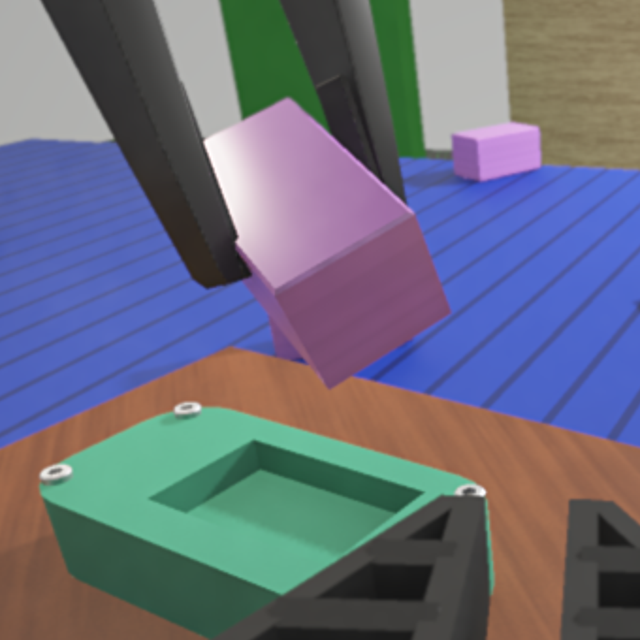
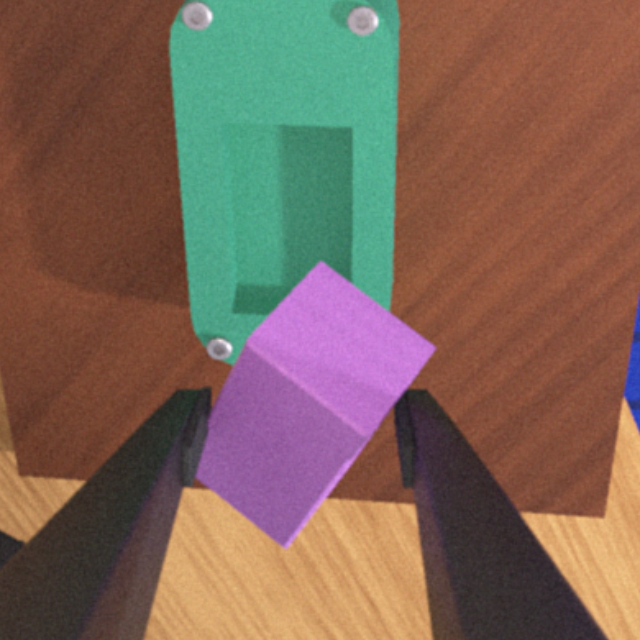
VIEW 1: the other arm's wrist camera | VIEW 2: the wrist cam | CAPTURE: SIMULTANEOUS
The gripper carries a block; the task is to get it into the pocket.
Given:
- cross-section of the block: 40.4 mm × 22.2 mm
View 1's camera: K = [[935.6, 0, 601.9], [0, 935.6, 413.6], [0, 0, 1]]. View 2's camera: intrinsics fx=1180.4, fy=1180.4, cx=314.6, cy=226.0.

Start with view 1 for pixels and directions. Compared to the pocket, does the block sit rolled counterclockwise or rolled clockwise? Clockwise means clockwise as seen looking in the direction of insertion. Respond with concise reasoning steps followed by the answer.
Across its leading end, its midline runs from (276, 319) to (387, 254)
Matched to the pocket, that would run from (293, 331) to (369, 244)
So it's rolled about 25° clockwise
Final answer: clockwise
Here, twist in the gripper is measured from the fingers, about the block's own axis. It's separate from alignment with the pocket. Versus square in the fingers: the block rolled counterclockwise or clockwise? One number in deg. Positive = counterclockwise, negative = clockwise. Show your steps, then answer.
Across its leading end, its midline runs from (276, 319) to (387, 254)
Square in the fingers, that would run from (291, 330) to (371, 245)
So it's rolled about 22° clockwise
Final answer: -22
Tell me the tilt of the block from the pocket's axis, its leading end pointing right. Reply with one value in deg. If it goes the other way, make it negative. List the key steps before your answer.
Leading end at (332, 286)
20 mm back along its center line: (285, 191)
If it were straight, that would be at (313, 163)
The difference has a component of 33.8 px left
At about 6.86 px/mm, that's 33.8 / 6.86 = 4.9 mm
Its rear end leans asin(4.9 / 20) = 14° that way, so its leading end points right
Final answer: 14
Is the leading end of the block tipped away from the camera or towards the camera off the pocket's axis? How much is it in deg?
22 degrees away
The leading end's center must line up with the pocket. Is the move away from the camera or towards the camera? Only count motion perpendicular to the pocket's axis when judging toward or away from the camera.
towards
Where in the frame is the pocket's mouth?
(286, 495)
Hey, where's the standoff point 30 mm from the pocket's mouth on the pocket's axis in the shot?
(253, 336)
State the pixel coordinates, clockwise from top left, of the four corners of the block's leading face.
(228, 259), (333, 200), (448, 315), (332, 388)
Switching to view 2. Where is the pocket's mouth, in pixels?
(289, 225)
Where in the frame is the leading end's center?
(337, 369)
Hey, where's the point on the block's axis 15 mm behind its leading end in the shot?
(288, 427)
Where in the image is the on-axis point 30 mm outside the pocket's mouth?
(265, 316)
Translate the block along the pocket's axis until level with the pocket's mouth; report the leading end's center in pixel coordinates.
(355, 256)
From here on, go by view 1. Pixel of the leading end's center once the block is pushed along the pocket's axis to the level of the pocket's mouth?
(362, 470)
